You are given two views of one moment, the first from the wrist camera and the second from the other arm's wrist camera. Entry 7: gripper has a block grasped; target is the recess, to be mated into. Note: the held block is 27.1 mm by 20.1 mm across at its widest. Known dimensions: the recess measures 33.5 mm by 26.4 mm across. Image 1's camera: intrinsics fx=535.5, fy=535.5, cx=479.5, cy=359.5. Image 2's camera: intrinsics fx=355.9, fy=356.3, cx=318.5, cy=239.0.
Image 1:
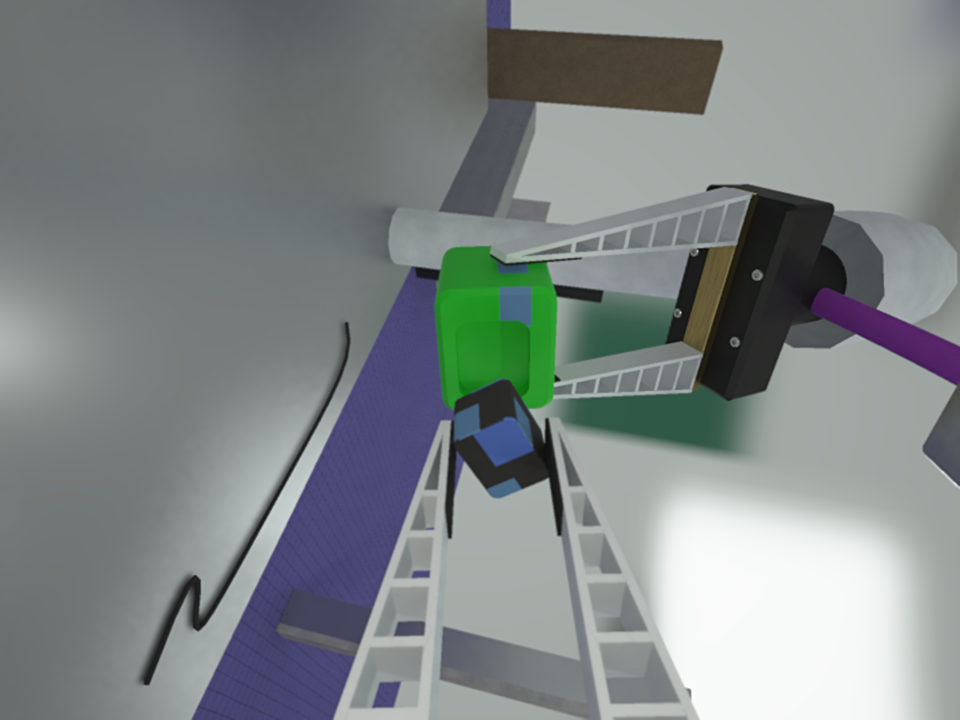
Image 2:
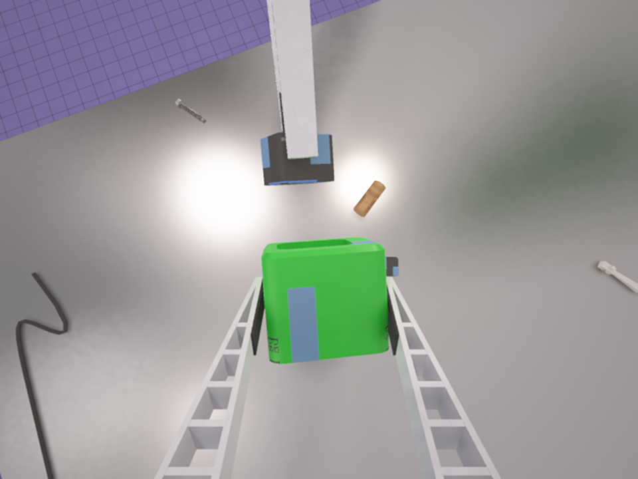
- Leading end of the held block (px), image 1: [498, 418]
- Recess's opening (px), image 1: [493, 362]
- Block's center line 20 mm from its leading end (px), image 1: [503, 460]
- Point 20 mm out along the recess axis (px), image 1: [494, 393]
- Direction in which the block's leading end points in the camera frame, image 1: [-0.03, -0.52, 0.85]
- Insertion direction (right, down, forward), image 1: [0.00, -0.52, 0.86]
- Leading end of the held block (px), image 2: [299, 183]
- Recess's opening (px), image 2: [313, 243]
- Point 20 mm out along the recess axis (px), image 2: [310, 199]
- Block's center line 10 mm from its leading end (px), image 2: [297, 160]
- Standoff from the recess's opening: 27.5 mm
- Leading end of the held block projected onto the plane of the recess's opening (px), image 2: [303, 244]
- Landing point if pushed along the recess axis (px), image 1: [496, 372]
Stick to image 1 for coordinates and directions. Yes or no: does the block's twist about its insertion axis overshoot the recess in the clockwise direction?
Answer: No
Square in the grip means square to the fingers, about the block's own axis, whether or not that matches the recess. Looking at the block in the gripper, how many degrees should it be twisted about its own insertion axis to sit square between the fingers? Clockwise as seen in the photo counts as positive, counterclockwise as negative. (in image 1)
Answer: 27°
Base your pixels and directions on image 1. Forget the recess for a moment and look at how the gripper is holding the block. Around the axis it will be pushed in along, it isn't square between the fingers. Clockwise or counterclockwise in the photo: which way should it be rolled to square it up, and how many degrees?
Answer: clockwise, 27 degrees
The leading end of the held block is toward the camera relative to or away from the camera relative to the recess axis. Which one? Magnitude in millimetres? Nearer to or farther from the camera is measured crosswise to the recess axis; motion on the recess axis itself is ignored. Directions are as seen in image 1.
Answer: Away, 4.8 mm
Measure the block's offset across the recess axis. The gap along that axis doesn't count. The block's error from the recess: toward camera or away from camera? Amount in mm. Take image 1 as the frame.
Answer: Away from camera, 4.8 mm.
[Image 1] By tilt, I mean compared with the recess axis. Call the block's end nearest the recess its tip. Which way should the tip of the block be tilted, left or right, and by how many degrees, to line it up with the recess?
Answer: Right, 2 degrees
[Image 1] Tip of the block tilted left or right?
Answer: Left
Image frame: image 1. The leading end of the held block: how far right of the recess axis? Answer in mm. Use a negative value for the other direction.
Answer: 1.1
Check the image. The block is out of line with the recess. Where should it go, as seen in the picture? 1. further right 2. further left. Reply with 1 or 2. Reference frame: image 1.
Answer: 2
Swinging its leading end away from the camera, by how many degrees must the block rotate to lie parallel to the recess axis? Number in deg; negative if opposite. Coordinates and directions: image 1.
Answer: 1
